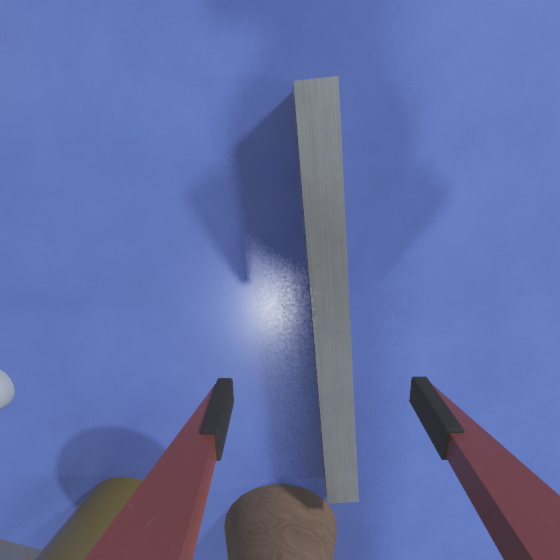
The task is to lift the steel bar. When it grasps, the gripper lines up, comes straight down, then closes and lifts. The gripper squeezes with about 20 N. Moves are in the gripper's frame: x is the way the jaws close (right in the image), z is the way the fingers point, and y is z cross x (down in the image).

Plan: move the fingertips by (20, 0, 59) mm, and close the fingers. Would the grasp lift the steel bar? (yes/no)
yes
